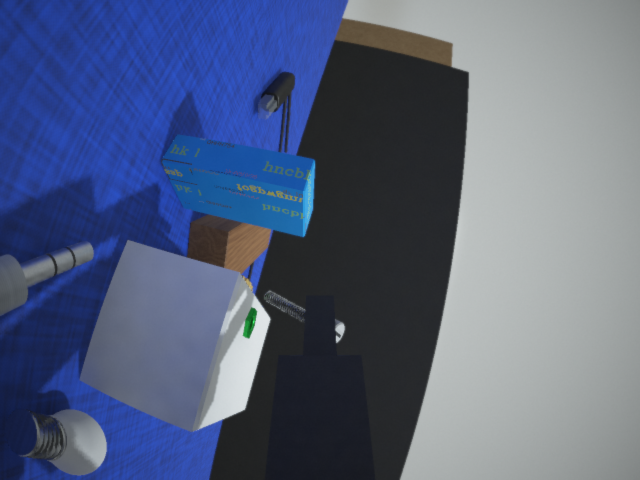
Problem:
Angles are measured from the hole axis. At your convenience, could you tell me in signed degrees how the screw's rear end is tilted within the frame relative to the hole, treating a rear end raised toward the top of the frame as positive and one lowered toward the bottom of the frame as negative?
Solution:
-13°
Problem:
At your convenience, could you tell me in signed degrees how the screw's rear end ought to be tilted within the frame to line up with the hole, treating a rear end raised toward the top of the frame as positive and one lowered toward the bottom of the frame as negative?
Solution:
+13°
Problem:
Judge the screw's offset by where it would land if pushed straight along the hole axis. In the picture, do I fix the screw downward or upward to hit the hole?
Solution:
Fix it downward in the picture.
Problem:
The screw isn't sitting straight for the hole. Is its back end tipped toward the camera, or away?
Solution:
Toward
